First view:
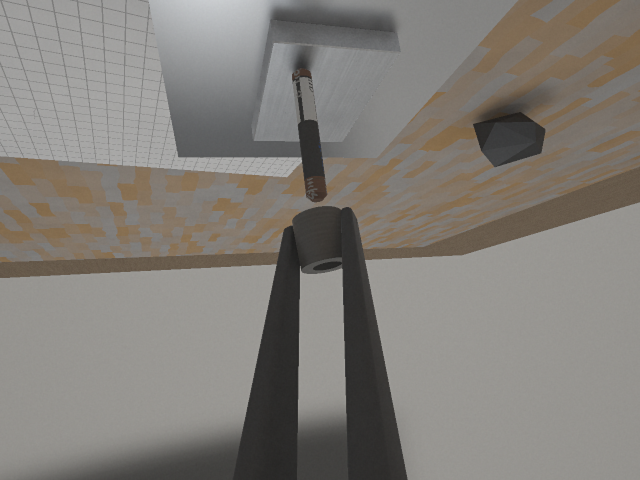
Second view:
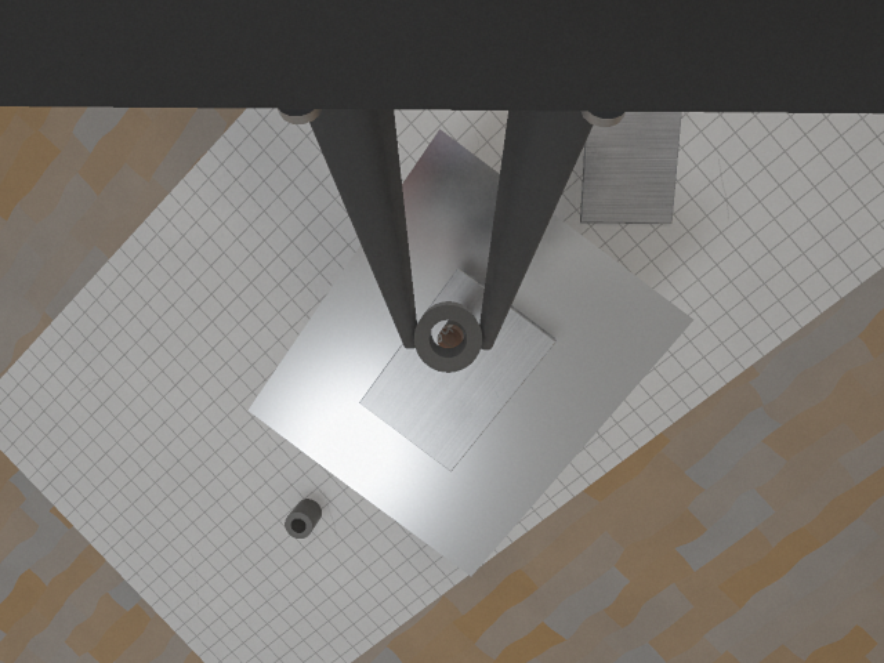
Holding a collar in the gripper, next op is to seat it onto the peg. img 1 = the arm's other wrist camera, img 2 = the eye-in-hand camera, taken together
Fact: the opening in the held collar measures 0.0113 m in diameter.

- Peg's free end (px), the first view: x=317, y=200
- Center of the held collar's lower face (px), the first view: x=317, y=216
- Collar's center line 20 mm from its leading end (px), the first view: x=327, y=264
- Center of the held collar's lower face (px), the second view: x=448, y=331
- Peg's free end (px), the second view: x=448, y=340
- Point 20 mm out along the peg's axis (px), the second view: x=442, y=352
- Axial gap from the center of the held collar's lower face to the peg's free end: 8.3 mm
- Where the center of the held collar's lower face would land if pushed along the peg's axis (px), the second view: x=450, y=327
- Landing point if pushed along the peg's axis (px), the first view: x=314, y=196

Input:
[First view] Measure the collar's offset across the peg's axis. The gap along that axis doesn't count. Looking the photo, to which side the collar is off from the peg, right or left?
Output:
Left

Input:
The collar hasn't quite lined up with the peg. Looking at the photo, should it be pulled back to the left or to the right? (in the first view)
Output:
It should be pulled back to the right.

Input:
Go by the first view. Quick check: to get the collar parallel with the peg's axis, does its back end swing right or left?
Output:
Left

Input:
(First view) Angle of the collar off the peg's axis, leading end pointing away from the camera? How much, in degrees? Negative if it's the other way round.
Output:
5

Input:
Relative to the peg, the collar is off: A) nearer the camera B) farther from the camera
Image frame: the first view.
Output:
A

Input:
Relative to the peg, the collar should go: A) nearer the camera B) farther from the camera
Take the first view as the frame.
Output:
B
